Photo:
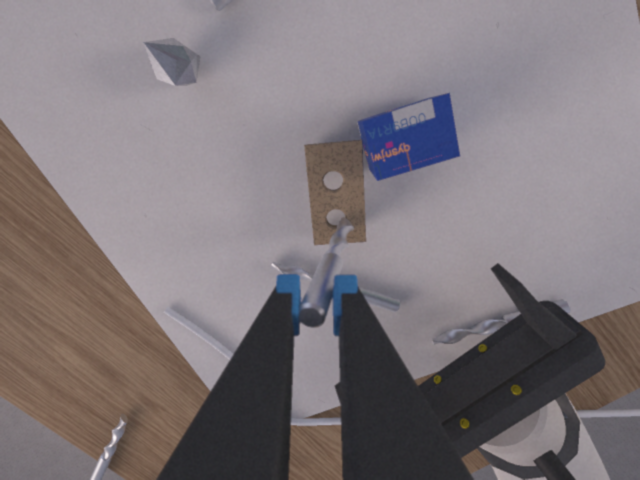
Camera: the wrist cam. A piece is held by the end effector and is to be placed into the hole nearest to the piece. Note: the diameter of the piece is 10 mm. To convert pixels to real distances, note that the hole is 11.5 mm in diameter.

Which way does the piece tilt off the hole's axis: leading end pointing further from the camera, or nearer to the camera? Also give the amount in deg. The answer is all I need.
Nearer, 1 deg

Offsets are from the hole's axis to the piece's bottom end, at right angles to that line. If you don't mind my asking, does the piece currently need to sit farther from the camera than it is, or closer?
closer

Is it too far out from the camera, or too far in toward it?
Too far out from the camera, 3.3 mm.

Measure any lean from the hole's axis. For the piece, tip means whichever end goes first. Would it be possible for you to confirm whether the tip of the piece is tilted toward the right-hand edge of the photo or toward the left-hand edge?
It is tilted toward the right-hand edge.

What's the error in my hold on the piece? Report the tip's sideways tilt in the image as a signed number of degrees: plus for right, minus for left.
10°
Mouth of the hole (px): (335, 219)
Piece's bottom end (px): (346, 223)
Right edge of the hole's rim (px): (345, 218)
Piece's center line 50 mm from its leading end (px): (333, 259)
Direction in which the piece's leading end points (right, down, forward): [0.21, -0.37, 0.91]
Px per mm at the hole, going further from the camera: 1.6
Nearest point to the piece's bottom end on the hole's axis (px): (335, 219)
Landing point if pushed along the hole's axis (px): (346, 223)
